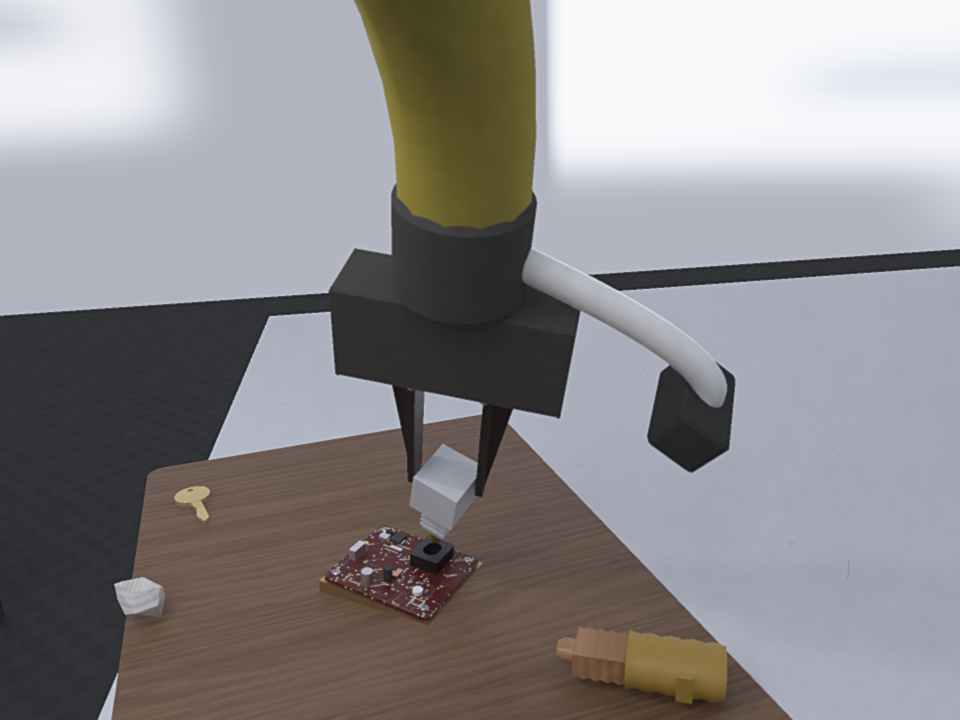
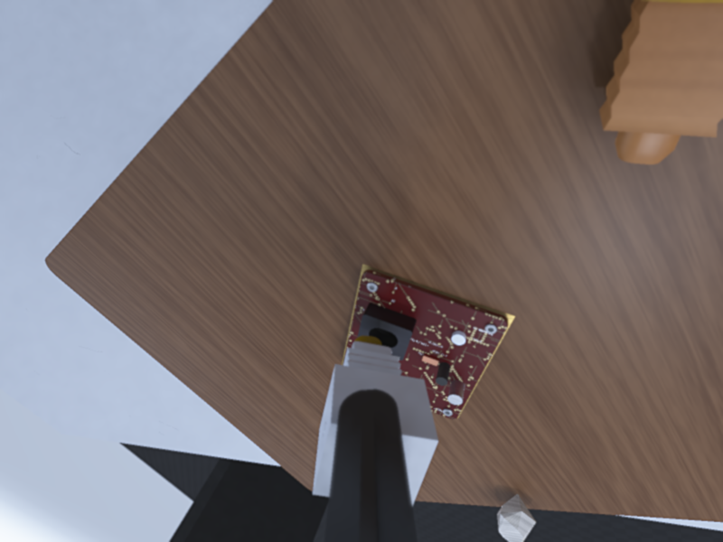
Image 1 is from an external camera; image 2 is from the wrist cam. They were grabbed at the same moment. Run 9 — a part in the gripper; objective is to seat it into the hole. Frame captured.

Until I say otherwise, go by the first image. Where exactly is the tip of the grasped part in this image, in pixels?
(437, 535)
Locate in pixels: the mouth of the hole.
(432, 548)
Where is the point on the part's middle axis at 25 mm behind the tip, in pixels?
(442, 510)
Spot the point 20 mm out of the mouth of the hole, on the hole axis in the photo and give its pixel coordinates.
(433, 519)
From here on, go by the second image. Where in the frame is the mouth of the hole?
(383, 338)
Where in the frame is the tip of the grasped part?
(367, 344)
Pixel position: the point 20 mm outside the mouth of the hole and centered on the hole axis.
(368, 373)
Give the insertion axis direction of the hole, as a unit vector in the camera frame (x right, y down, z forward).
[0.32, -0.54, 0.77]
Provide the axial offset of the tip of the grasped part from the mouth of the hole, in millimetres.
6.4
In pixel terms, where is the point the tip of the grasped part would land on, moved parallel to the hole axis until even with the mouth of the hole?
(372, 333)
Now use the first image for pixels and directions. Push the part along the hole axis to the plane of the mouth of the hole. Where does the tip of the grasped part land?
(436, 544)
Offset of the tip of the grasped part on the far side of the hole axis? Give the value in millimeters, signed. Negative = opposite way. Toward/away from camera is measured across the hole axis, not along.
4.1
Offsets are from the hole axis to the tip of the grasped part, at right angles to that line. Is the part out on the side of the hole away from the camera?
Yes
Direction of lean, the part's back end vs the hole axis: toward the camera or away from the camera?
toward
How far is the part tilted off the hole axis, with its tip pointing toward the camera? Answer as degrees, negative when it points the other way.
-22
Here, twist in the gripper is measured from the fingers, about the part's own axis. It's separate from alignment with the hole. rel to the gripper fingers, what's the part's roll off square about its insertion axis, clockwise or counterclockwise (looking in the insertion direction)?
clockwise
